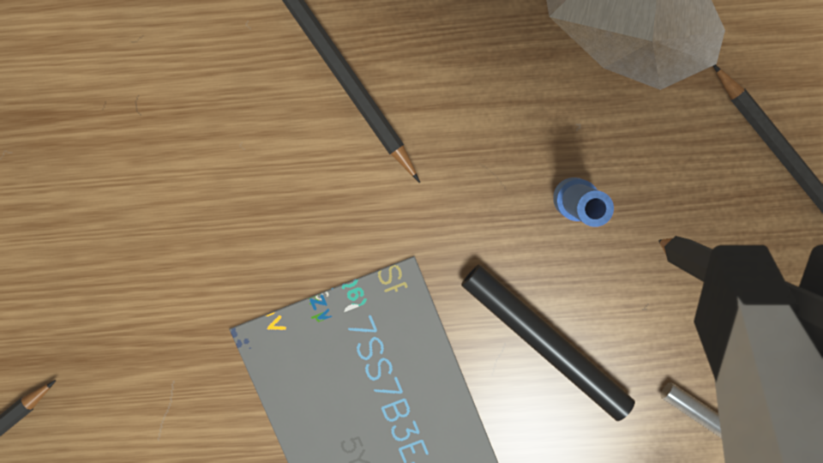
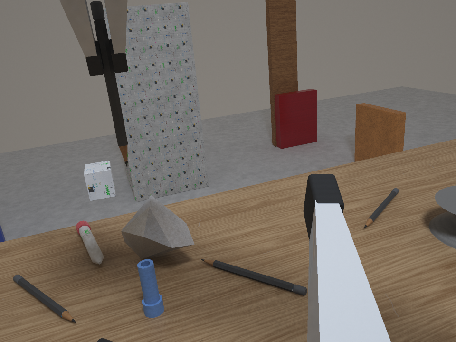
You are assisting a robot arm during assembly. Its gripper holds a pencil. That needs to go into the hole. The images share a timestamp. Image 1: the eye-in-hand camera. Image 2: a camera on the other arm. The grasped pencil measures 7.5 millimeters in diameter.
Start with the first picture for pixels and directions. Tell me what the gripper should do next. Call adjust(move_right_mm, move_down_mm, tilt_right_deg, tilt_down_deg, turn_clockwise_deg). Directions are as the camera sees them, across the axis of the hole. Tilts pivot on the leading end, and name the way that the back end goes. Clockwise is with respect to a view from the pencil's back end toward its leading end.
adjust(-0.1, 0.0, 0, 0, 0)
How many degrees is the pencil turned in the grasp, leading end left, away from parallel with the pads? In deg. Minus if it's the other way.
0
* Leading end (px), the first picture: (660, 240)
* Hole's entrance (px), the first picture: (595, 208)
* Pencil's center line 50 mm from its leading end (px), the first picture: (728, 275)
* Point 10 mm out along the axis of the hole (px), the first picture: (601, 211)
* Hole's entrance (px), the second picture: (145, 263)
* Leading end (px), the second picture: (127, 166)
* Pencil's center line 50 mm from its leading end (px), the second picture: (114, 100)
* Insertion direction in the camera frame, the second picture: [0.09, 0.93, 0.35]
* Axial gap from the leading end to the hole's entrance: 86.0 mm
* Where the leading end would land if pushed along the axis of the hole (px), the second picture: (145, 263)
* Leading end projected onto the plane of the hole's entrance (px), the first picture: (595, 208)
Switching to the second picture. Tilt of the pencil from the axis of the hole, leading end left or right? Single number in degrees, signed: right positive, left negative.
0
